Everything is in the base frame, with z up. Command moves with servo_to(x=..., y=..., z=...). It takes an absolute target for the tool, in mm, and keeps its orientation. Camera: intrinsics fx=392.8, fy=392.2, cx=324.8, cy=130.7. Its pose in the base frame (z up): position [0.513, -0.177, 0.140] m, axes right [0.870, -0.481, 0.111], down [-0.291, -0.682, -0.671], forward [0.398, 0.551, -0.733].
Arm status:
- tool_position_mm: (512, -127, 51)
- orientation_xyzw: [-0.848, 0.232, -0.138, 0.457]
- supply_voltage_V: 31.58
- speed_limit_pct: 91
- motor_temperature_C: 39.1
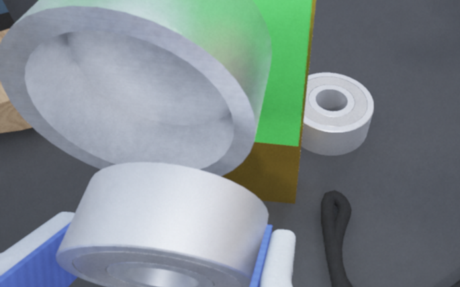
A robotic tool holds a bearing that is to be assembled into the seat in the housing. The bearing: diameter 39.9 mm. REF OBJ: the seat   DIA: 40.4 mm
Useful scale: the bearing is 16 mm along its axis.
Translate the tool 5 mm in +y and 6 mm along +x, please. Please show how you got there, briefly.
Now at (512, -127, 51)
Move by (6, 5, 0)
x: 512 + 6 = 518
y: -127 + 5 = -122
z: 51 + 0 = 51
Answer: servo_to(x=518, y=-122, z=51)
